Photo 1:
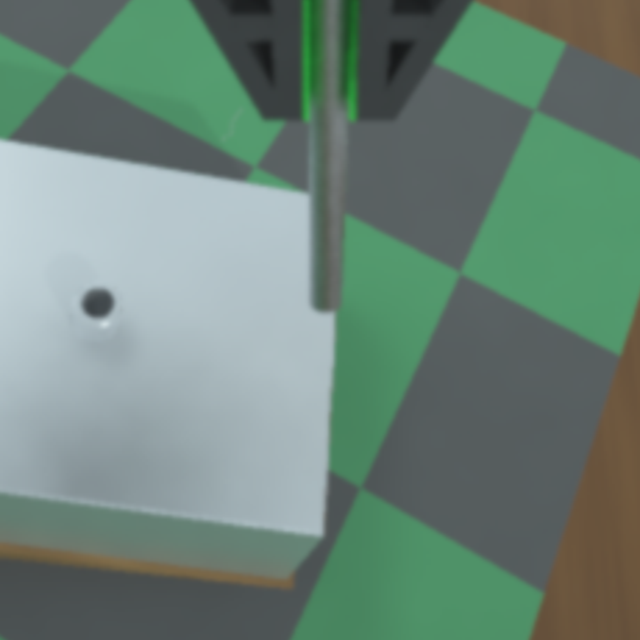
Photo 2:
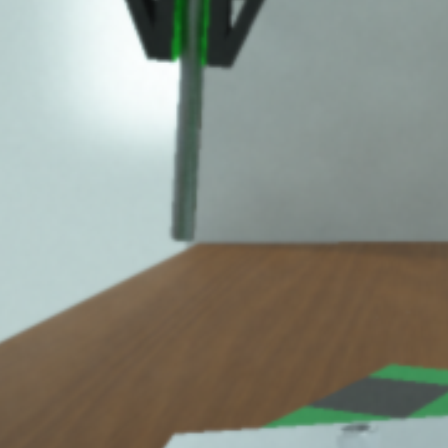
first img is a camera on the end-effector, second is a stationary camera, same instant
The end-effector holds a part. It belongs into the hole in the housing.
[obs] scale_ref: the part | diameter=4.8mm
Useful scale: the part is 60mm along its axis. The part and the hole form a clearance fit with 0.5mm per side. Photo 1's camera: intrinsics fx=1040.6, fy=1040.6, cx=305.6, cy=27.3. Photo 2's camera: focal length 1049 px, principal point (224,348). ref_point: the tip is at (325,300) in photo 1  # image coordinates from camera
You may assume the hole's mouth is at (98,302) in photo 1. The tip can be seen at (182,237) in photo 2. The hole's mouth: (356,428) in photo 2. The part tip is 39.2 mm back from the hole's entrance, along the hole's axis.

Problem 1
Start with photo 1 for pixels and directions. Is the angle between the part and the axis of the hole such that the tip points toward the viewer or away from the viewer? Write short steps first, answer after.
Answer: Tip at (325,300)
50 mm back along its center line: (330,4)
If it were straight, that would be at (432,96)
The difference has a component of 75.2 px away from the viewer
At about 6.86 px/mm, that's 75.2 / 6.86 = 11.0 mm
Its back end leans asin(11.0 / 50) = 13° that way, so its tip points toward the viewer
Final answer: toward
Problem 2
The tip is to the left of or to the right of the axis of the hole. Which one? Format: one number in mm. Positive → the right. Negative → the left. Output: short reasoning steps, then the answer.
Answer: Tip at (325,300), hole at (98,302)
Gap along the axis ≈ 39.2 mm
Pushed straight in, it lands at (273,398)
Its miss has a component of 196.2 px to the right
Scale that way ≈ 5.82 px/mm
Offset = 196.2 / 5.82 = 33.7 mm
Final answer: 33.7
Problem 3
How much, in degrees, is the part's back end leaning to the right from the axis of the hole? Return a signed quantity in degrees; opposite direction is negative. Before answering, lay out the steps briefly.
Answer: Tip at (325,300)
50 mm back along its center line: (330,4)
If it were straight, that would be at (432,96)
The difference has a component of 116.8 px to the left
At about 9.09 px/mm, that's 116.8 / 9.09 = 12.8 mm
Its back end leans asin(12.8 / 50) = 15° that way, so its tip points to the right
Final answer: -15
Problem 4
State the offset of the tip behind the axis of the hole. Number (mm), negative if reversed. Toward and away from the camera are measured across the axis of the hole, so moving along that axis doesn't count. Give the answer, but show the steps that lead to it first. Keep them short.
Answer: Photo 1: tip at (325,300), hole at (98,302)
Photo 2: tip at (182,237), hole at (356,428)
Let g be the gap along the axis, d the offset away from photo 1's camera, and s the offset to the right in photo 1
s ≈ 33.7 mm
In photo 1 it looks 3.3 mm out along the axis: 0.41 g + 0.89 d - 0.19 s = 3.3
In photo 2 it looks 41.5 mm out along the axis: 0.96 g - 0.26 d + 0.06 s = 41.5
Solving: g = 39.2 mm, d = -7.1 mm
Final answer: -7.1
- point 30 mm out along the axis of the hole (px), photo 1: (110,218)
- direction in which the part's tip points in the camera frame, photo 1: [0.00, 0.82, 0.57]
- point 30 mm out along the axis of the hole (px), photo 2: (342,275)
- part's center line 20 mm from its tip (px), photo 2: (187,141)
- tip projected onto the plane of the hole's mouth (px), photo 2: (204,422)
